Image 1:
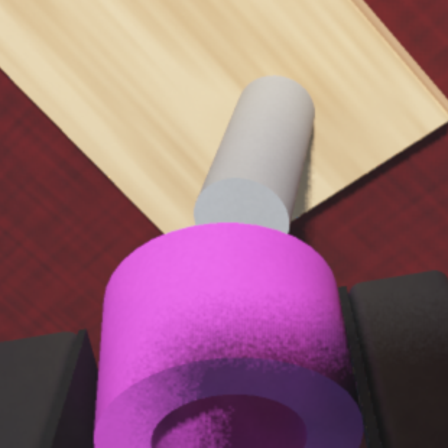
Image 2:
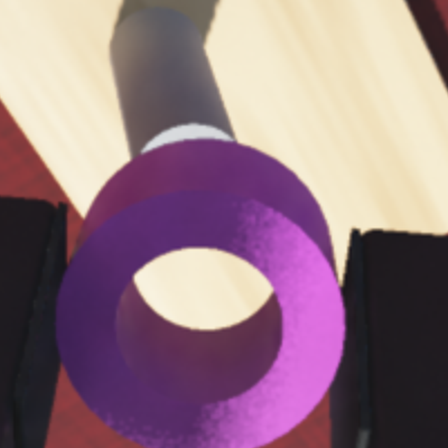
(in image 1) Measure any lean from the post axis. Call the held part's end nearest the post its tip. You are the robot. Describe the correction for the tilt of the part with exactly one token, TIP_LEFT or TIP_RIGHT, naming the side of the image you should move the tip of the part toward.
TIP_RIGHT
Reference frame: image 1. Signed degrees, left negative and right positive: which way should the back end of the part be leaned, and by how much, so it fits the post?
-16.2°
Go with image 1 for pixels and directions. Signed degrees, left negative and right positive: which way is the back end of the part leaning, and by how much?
+16.2°
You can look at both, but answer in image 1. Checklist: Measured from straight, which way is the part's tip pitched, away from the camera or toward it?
The tip is pitched 7.4° toward the camera.
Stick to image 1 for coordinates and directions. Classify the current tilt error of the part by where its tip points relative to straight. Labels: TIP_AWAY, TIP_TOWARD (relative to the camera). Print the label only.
TIP_TOWARD
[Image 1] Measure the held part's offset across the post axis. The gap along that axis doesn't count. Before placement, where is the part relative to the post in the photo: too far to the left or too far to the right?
It's too far to the right.
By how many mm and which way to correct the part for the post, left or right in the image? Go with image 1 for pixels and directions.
1 mm left
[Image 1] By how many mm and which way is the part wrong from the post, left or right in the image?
1 mm right
